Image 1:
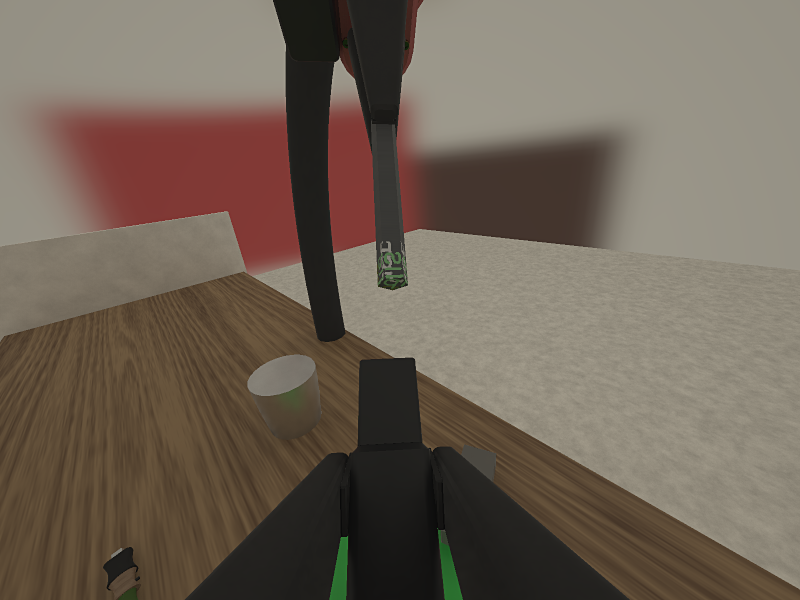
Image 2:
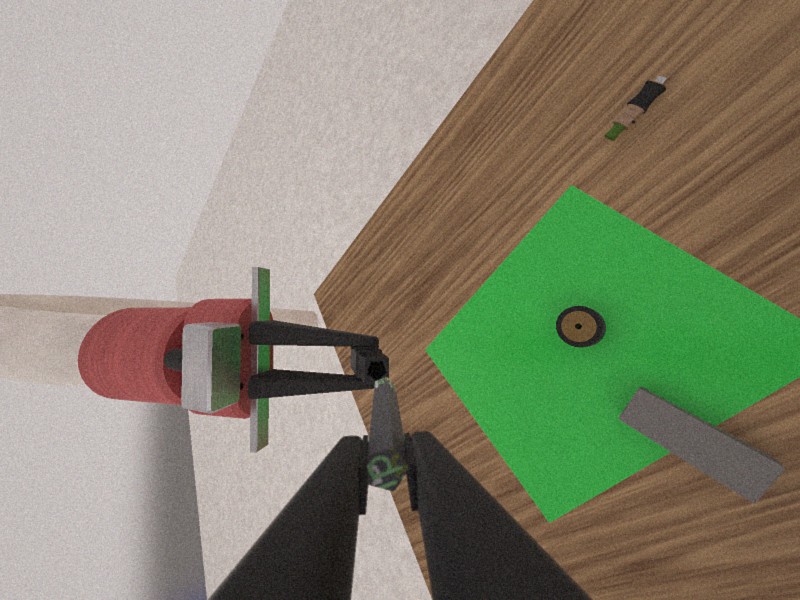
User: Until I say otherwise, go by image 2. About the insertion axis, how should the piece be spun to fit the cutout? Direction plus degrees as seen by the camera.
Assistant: CW 19°
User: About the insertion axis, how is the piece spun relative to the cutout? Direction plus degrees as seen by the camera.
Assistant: CCW 19°
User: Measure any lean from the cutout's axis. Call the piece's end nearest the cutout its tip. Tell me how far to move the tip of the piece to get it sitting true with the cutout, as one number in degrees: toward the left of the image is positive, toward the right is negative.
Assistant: 13°
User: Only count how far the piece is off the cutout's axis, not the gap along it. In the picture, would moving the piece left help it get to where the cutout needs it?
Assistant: No
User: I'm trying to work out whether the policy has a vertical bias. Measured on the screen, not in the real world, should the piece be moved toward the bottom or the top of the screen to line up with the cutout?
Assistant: Top
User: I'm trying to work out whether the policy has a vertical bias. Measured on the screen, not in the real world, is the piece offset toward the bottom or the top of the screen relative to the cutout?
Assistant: Bottom
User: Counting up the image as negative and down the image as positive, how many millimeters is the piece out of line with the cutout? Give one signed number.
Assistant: +2.8 mm
